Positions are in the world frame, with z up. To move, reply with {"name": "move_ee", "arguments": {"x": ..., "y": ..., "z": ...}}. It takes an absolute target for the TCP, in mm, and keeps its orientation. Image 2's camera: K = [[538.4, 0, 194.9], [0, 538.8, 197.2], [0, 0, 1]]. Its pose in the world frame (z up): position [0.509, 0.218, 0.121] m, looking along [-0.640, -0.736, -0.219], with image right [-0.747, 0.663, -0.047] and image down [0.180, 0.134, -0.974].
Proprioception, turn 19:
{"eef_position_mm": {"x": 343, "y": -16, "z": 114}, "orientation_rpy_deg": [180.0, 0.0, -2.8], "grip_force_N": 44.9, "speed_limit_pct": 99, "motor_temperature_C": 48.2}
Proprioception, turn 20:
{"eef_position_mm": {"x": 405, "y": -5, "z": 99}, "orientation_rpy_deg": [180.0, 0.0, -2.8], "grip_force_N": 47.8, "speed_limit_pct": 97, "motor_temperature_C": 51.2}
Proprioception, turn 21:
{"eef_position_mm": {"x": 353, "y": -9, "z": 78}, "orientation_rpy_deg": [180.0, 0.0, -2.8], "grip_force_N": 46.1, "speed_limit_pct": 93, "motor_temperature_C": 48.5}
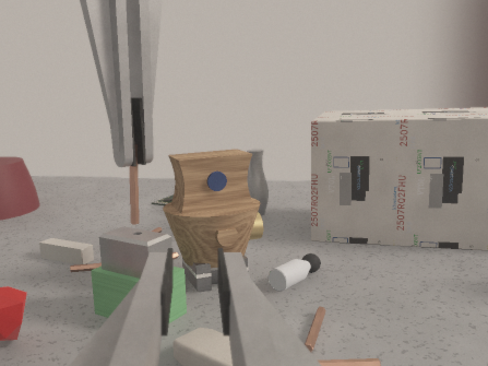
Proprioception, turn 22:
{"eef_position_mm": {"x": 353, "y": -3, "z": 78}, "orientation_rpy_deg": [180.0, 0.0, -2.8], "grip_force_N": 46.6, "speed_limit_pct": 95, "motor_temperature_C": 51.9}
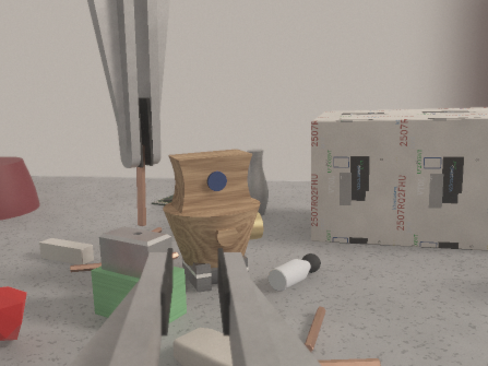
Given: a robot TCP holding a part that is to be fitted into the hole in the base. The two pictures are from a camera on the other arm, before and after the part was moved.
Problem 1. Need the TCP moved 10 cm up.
{"name": "move_ee", "arguments": {"x": 353, "y": -3, "z": 178}}
